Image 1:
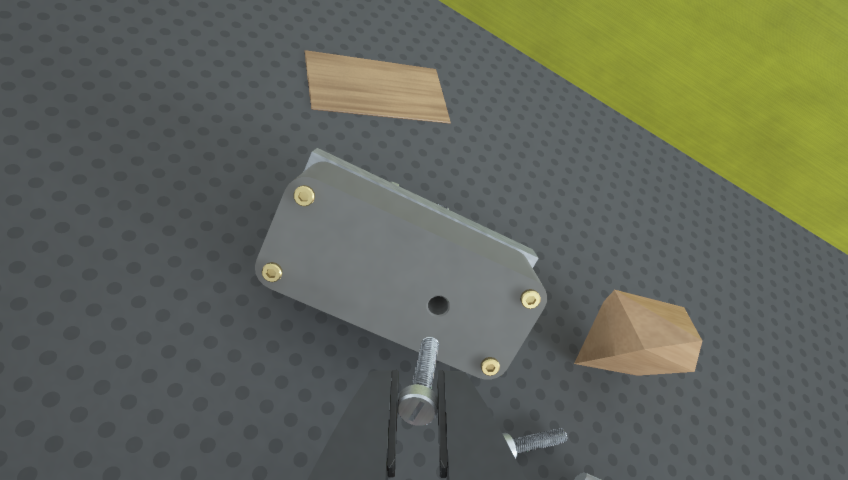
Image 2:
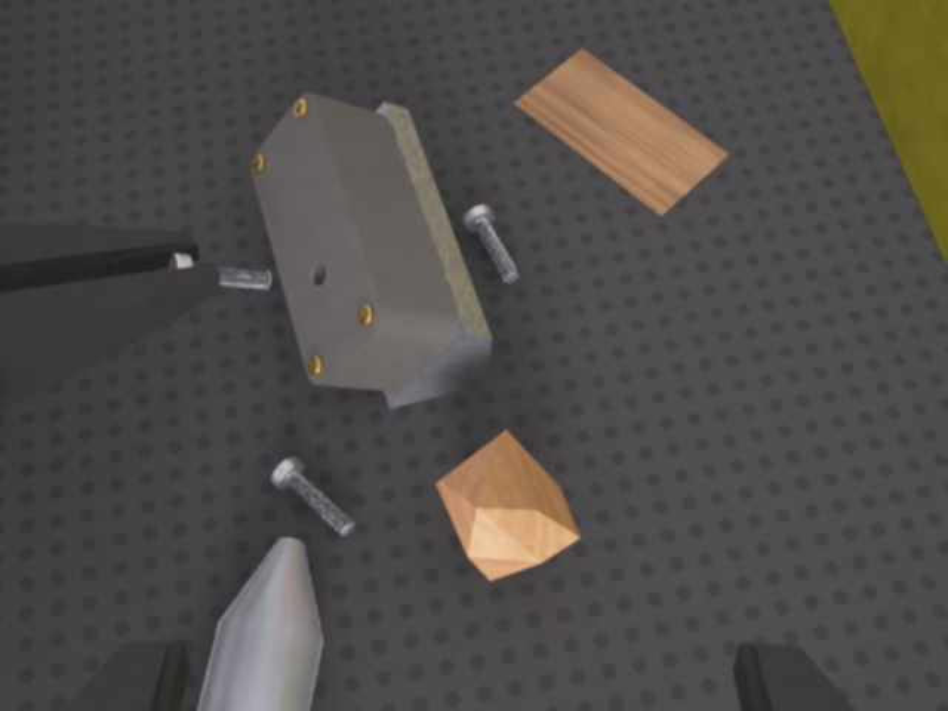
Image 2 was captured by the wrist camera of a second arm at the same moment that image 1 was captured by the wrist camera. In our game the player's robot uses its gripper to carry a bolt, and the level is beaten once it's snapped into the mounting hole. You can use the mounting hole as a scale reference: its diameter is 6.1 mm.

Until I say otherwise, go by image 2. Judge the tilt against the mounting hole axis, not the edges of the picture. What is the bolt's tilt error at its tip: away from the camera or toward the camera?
The tip is off by 10° toward the camera.

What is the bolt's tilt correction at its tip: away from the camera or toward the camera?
The tip needs 10° away from the camera.

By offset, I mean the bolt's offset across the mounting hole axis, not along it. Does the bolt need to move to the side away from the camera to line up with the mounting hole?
No

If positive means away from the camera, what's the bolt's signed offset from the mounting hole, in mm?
+5 mm

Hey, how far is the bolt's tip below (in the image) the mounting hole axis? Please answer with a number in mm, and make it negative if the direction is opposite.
4
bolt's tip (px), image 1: (430, 343)
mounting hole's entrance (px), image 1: (438, 306)
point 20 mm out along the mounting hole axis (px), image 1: (440, 339)
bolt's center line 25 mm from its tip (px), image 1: (417, 408)
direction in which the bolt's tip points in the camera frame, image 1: [0.14, -0.42, 0.90]
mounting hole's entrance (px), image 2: (318, 274)
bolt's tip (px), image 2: (268, 280)
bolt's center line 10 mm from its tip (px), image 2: (232, 277)
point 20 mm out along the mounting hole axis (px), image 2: (255, 263)
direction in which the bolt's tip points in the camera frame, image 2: [0.85, 0.05, 0.52]
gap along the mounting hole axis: 13 mm
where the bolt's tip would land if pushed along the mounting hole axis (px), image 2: (307, 286)
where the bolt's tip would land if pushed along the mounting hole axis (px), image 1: (429, 322)
